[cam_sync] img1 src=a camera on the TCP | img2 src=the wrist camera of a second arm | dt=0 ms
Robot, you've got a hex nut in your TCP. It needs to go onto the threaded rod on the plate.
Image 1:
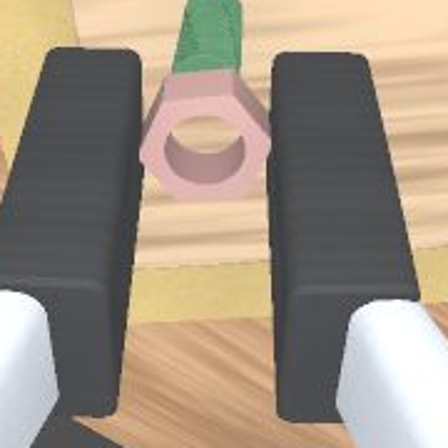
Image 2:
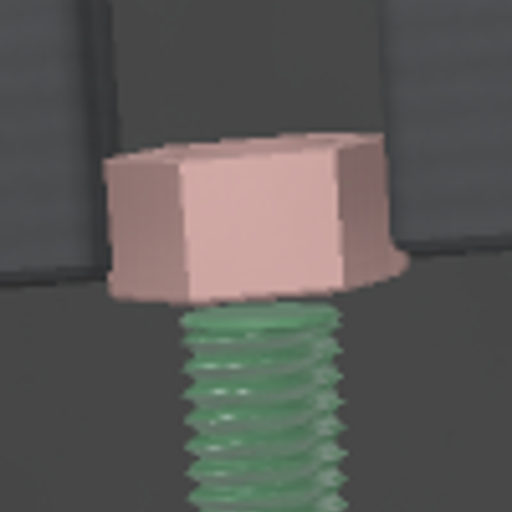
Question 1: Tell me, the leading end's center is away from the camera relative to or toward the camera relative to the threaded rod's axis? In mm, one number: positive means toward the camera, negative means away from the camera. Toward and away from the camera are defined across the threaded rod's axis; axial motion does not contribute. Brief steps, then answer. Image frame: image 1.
Image 1: leading end at (206, 120), threaded rod at (204, 86)
Image 2: leading end at (259, 286), threaded rod at (260, 311)
Let g be the gap along the axis, d the offset away from image 1's camera, and s the offset to the right in image 1
s ≈ 0.7 mm
In image 1 it looks 3.8 mm out along the axis: 0.45 g + 0.89 d - 0.01 s = 3.8
In image 2 it looks 1.2 mm out along the axis: 0.99 g + 0.1 d + 0.02 s = 1.2
Solving: g = 0.8 mm, d = 3.9 mm
So: -3.9

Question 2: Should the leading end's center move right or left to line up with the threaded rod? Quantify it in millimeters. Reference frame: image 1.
left, 0.7 mm

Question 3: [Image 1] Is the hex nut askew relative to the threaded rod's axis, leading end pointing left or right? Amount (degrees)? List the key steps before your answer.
Leading end at (206, 120)
10 mm back along its center line: (204, 166)
If it were straight, that would be at (200, 166)
The difference has a component of 3.7 px right
At about 9.62 px/mm, that's 3.7 / 9.62 = 0.4 mm
Its tail end leans asin(0.4 / 10) = 2° that way, so its leading end points left
So: left, 2°

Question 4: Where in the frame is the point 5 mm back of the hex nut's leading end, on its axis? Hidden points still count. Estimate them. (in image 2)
(251, 184)

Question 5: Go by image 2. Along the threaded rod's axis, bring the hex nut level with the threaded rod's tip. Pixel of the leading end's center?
(259, 303)

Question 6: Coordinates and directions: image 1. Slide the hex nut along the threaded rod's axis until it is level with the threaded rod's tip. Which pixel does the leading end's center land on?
(206, 117)
